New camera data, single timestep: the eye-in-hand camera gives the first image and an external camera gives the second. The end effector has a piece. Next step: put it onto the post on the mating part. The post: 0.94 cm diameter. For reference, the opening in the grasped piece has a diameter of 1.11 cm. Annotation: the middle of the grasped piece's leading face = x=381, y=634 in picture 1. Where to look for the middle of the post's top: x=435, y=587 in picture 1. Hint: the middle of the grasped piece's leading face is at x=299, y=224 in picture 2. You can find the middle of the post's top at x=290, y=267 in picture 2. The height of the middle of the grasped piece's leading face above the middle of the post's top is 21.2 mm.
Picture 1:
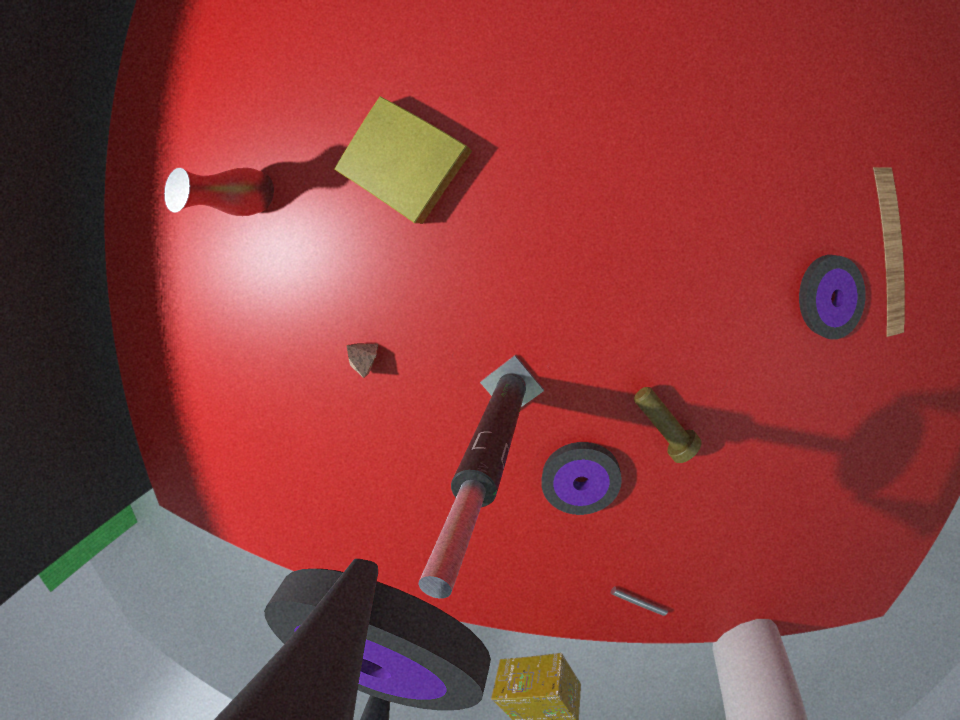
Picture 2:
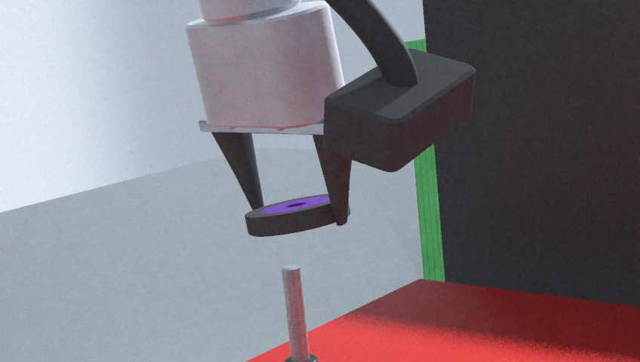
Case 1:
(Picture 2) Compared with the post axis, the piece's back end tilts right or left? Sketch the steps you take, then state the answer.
Leading end at x=299, y=224
10 mm back along its center line: x=295, y=204
If it were straight, that would be at x=297, y=204
The difference has a component of 1.8 px left
At about 2.0 px/mm, that's 1.8 / 2.0 = 0.9 mm
Its back end leans asin(0.9 / 10) = 5° that way, so its leading end points right
So: left

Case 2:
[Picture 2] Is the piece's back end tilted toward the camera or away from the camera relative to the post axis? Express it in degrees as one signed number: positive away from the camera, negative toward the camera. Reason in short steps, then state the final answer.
If it were straight, the piece would be seen about 77° from end-on
It's seen about 82° from end-on
Its back end leans 82 - 77 = 5° away from the camera, so its leading end points toward the camera
So: 5

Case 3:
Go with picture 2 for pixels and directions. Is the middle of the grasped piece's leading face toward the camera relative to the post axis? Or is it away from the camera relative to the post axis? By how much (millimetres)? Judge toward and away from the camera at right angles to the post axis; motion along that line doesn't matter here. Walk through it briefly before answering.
Picture 2: leading end at x=299, y=224, post at x=290, y=267
Picture 1: leading end at x=381, y=634, post at x=435, y=587
Let g be the gap along the axis, d the offset away from picture 2's camera, and s the offset to the right in picture 2
s ≈ 6.8 mm
In picture 2 it looks 21.2 mm out along the axis: 0.97 g + 0.26 d = 21.2
In picture 1 it looks -7.4 mm across the axis (right is positive): -0.55 d - 0.83 s = -7.4
Solving: g = 21.0 mm, d = 3.2 mm
So: away, 3.2 mm
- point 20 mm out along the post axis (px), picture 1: x=411, y=644
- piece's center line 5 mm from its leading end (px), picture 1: x=374, y=650
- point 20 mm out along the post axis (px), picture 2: x=286, y=229
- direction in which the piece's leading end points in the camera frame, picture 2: [0.19, 0.98, 0.11]
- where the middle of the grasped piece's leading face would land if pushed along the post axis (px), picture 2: x=304, y=264
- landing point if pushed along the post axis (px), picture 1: x=410, y=575

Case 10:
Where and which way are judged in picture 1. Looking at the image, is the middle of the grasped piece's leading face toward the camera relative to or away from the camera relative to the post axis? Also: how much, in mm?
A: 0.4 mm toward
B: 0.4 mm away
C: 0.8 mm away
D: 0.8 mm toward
D

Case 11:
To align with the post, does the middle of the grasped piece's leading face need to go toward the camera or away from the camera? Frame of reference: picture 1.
away
